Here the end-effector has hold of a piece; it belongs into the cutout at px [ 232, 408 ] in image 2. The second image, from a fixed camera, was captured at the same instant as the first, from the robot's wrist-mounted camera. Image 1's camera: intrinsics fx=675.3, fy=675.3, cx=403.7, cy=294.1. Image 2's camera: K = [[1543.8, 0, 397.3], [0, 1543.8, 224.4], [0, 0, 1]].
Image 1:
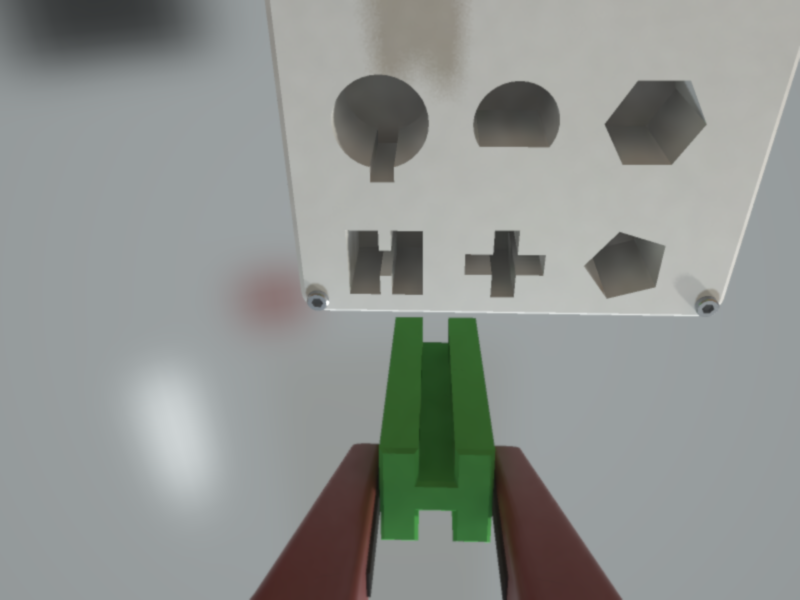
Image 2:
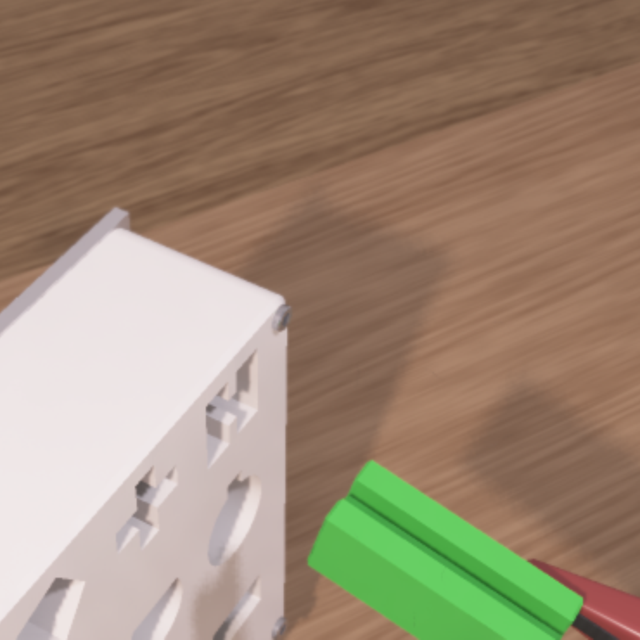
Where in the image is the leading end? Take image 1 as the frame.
(435, 352)

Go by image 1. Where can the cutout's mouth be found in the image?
(385, 263)

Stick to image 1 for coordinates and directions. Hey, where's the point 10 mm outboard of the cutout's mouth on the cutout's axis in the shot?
(382, 282)

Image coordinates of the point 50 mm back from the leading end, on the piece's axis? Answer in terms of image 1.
(435, 473)

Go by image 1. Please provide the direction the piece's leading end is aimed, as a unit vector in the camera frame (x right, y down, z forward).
[0.04, -0.37, 0.93]

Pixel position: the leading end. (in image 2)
(337, 510)

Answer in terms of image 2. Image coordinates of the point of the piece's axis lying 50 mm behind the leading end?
(523, 634)

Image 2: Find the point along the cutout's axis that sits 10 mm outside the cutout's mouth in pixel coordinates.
(267, 424)

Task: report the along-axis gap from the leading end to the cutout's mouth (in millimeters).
38.2 mm

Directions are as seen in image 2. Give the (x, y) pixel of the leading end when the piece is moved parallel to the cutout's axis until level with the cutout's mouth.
(197, 444)

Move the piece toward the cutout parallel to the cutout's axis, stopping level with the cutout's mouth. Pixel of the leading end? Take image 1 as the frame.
(436, 269)

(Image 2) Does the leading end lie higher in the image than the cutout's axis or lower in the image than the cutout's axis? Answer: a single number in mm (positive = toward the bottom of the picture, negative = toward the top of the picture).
11.2

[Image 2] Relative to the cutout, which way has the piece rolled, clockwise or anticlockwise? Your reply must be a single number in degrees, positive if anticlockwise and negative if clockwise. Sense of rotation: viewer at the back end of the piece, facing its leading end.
0

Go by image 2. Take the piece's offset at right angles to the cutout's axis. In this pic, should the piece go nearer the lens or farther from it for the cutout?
Farther

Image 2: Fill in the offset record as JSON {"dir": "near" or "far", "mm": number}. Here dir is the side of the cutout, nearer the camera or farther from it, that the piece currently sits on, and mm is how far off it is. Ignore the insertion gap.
{"dir": "near", "mm": 10.6}

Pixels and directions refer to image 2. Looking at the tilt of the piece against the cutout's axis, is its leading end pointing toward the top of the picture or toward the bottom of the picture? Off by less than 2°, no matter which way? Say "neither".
Up

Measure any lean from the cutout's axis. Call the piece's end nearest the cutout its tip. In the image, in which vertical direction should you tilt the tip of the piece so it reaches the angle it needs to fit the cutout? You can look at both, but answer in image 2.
Down

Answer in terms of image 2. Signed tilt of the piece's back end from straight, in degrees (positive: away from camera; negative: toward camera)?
+11°

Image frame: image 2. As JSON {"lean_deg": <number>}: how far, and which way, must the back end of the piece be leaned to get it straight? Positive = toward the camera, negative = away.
{"lean_deg": 11}

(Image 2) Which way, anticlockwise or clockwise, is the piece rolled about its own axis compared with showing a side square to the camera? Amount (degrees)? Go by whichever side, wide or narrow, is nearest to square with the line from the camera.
Clockwise, 33°
